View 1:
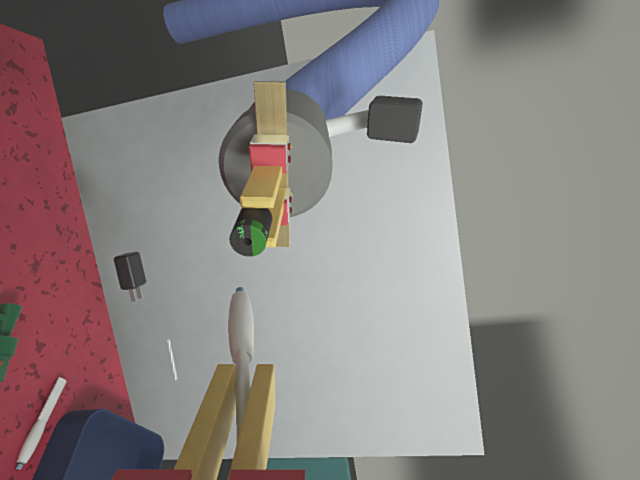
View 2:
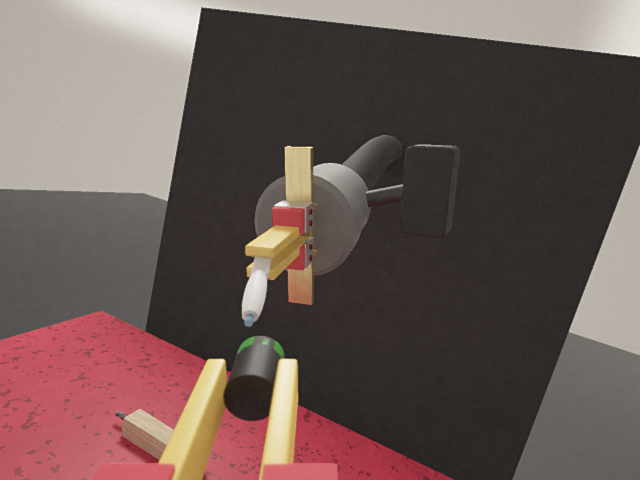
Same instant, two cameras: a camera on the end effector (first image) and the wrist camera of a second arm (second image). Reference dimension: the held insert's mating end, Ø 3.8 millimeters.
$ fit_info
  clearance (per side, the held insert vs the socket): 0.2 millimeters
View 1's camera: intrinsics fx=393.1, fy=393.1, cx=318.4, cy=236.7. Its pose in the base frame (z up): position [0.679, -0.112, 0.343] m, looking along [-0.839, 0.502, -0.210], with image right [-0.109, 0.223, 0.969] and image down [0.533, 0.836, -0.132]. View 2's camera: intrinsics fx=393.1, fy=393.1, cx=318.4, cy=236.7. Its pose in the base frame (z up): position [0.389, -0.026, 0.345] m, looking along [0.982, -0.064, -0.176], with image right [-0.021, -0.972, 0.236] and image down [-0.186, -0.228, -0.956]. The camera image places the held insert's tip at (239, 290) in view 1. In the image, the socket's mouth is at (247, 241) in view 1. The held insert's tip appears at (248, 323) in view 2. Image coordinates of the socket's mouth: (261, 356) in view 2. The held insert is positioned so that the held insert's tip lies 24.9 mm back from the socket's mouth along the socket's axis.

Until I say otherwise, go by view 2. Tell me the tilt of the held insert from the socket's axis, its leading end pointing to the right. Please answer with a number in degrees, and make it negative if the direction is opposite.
4

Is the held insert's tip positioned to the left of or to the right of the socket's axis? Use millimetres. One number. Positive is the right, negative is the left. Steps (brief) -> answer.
Leading end at (248, 323), socket at (261, 356)
Gap along the axis ≈ 24.9 mm
Pushed straight in, it lands at (237, 355)
Its miss has a component of 23.3 px to the left
Scale that way ≈ 2.66 px/mm
Offset = 23.3 / 2.66 = 8.8 mm
=> -8.8

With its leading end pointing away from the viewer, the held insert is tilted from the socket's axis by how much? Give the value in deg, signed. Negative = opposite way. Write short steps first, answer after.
Leading end at (248, 323)
50 mm back along its center line: (262, 263)
If it were straight, that would be at (263, 280)
The difference has a component of 16.6 px toward the viewer
At about 1.68 px/mm, that's 16.6 / 1.68 = 9.9 mm
Its tail end leans asin(9.9 / 50) = 11° that way, so its leading end points away from the viewer
=> 11
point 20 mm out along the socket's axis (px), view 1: (239, 266)
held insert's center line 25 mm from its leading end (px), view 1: (241, 332)
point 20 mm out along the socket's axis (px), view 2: (267, 329)
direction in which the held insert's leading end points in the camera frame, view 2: [0.01, 0.47, -0.88]
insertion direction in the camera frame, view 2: [0.00, 0.27, -0.96]
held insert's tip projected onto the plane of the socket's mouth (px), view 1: (249, 257)

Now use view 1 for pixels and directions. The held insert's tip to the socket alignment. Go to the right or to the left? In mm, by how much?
3.3 mm left

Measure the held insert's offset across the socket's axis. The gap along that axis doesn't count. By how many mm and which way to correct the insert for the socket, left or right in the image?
3.3 mm left
